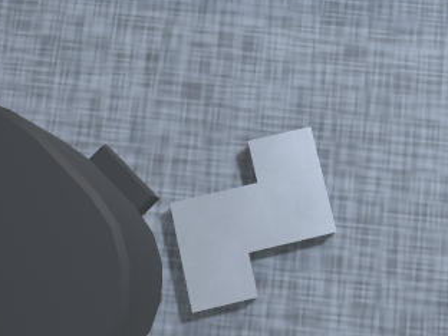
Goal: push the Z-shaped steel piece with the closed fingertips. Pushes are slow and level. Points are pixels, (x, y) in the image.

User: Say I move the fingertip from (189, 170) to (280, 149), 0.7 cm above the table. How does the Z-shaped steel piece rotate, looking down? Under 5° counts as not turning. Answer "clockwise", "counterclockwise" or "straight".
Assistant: clockwise
